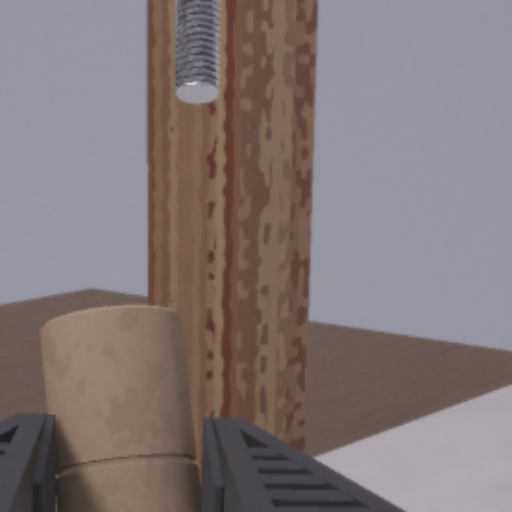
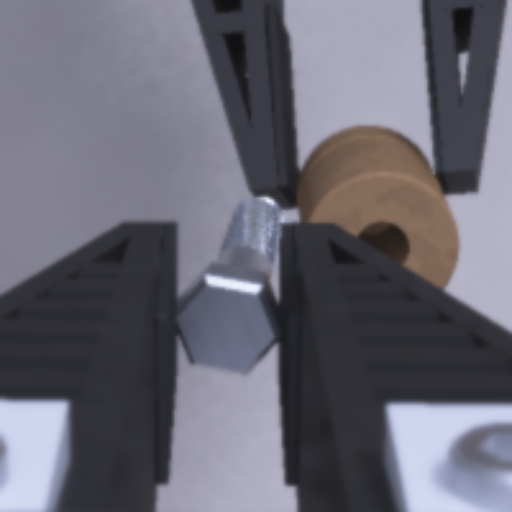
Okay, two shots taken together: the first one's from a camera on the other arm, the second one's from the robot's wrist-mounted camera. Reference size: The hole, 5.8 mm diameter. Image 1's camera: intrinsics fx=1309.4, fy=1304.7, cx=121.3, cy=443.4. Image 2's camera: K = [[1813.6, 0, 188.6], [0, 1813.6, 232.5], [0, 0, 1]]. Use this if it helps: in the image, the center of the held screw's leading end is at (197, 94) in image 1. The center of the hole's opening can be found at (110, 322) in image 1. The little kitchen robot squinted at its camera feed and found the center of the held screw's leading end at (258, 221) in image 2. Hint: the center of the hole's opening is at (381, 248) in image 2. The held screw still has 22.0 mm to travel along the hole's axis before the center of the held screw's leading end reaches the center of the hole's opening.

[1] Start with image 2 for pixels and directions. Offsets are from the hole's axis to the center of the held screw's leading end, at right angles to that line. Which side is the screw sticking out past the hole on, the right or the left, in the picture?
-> left
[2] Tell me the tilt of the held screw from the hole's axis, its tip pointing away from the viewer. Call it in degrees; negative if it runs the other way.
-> -2
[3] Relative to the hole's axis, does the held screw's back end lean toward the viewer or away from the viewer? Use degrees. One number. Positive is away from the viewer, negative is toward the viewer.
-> +2
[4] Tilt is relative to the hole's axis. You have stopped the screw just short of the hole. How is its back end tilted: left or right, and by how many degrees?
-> Left, 7°
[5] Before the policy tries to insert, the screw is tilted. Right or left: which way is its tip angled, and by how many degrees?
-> Right, 7 degrees
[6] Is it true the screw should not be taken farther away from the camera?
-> No
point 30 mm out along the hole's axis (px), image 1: (84, 75)
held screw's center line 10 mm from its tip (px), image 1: (198, 10)
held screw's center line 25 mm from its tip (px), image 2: (226, 323)
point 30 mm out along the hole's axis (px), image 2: (408, 342)
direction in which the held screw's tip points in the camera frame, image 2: [0.14, -0.33, 0.93]
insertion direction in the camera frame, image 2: [0.02, -0.27, 0.96]
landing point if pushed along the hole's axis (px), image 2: (255, 165)
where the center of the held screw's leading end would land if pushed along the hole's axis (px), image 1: (220, 288)
